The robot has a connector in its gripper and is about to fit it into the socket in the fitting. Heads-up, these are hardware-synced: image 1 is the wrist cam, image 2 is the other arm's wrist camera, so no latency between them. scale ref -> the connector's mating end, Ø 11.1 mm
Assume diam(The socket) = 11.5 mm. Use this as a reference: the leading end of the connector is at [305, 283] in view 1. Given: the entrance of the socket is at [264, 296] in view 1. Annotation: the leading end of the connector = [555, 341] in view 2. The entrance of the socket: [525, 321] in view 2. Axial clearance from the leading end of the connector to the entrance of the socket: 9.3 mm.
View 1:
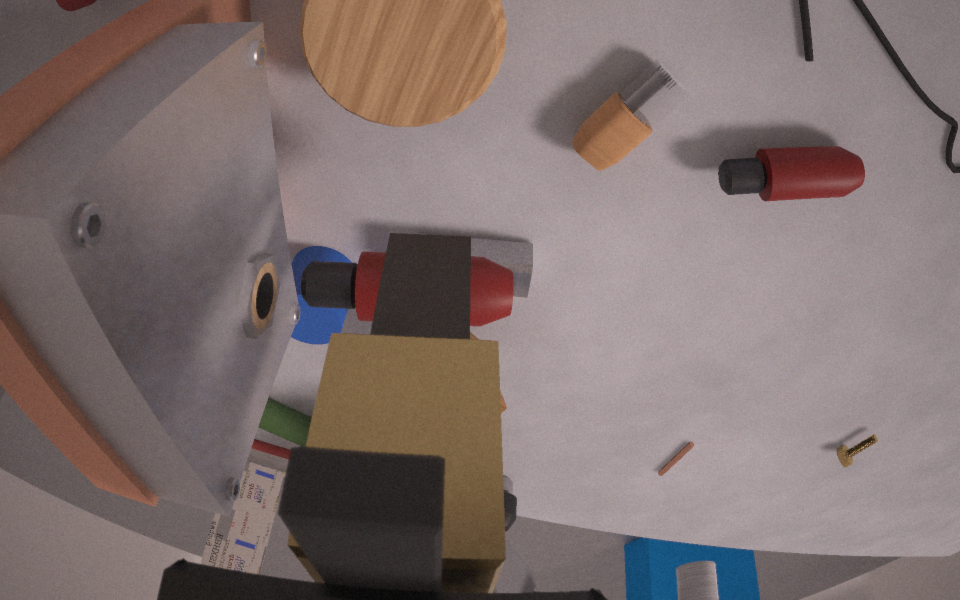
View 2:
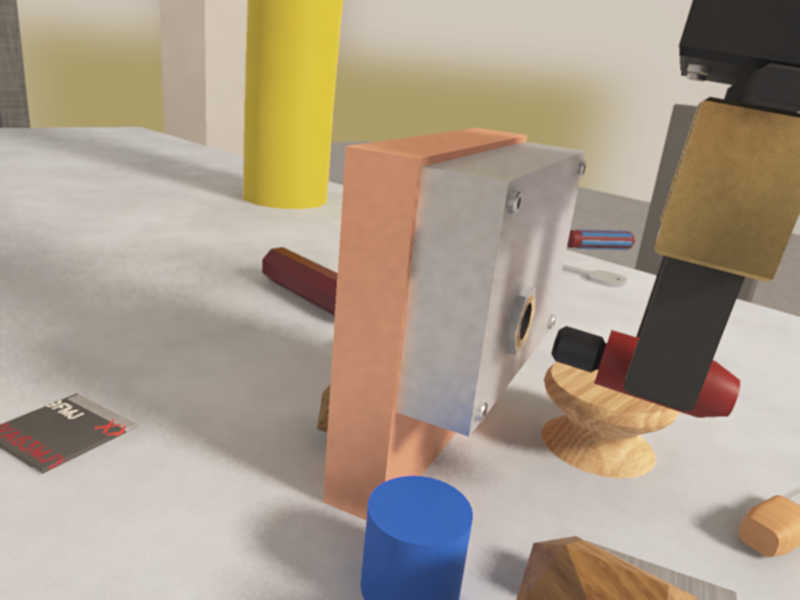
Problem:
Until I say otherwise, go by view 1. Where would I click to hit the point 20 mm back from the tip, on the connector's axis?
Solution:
[386, 287]
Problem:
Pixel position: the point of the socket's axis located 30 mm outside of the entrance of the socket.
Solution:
[384, 312]
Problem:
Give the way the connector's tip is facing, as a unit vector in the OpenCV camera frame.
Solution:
[-1.00, -0.05, -0.05]
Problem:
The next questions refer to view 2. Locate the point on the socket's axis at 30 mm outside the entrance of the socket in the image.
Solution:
[629, 347]
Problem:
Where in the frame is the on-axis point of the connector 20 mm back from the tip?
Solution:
[623, 363]
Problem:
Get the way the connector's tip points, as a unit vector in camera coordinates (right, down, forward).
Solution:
[-0.91, -0.29, 0.31]
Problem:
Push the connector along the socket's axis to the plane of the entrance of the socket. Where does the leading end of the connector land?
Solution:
[524, 333]
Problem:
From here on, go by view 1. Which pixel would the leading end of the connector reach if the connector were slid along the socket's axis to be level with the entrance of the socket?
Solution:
[270, 279]
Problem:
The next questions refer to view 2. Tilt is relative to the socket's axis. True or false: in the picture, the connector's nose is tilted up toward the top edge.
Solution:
True
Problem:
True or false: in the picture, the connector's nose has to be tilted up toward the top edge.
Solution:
False
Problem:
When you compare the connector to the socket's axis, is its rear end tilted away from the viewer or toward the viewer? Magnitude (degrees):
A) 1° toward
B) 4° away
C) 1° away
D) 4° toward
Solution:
B
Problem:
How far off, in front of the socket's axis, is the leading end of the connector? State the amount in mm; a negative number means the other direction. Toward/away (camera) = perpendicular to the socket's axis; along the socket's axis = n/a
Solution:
-2.9
